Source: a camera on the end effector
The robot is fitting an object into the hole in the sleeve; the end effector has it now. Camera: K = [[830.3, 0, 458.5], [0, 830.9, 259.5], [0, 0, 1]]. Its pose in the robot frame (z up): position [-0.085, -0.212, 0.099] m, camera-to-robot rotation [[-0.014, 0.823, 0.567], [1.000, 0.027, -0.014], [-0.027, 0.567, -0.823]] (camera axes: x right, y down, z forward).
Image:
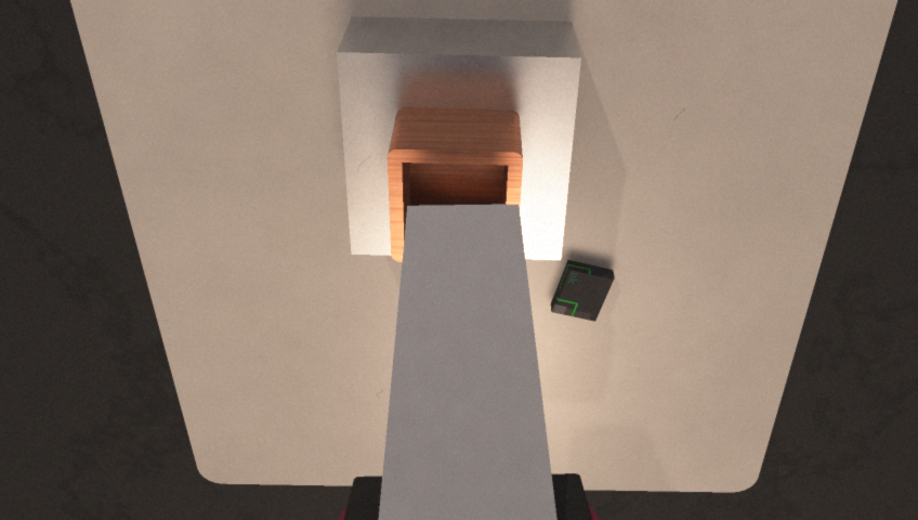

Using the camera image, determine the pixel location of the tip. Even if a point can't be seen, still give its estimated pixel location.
(463, 249)

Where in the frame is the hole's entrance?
(454, 209)

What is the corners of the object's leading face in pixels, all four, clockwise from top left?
(411, 206), (514, 205), (512, 288), (416, 289)

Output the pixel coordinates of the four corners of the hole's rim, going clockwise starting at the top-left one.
(401, 162), (508, 165), (503, 253), (404, 250)

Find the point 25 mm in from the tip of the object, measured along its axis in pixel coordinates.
(464, 311)

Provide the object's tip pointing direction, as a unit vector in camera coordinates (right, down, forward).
[0.00, -0.57, 0.82]

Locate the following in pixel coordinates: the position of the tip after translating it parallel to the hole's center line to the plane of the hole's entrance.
(465, 203)

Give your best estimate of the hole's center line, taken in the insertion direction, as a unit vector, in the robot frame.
[0.00, 0.00, -1.00]

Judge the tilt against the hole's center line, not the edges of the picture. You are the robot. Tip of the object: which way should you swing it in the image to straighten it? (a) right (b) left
a

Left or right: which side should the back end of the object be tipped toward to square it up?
Left

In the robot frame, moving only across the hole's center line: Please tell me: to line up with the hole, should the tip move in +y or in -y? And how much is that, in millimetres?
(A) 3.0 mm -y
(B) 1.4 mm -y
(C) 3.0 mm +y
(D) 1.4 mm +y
A

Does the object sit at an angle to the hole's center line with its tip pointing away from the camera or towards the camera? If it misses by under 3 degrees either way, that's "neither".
neither

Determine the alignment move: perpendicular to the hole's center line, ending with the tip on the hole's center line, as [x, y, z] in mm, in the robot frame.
[2.1, -3.0, 0.0]

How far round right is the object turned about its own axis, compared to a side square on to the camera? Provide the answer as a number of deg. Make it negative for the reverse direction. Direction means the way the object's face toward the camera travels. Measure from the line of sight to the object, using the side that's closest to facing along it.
0

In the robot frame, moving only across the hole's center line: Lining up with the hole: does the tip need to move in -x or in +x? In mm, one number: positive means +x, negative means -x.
2.1

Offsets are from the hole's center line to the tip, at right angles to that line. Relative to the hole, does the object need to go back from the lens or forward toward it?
Back from the lens, 2.2 mm.

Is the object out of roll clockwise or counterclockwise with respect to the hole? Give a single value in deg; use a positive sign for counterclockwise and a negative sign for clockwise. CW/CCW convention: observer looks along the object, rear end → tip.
2

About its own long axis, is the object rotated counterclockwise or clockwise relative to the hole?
counterclockwise
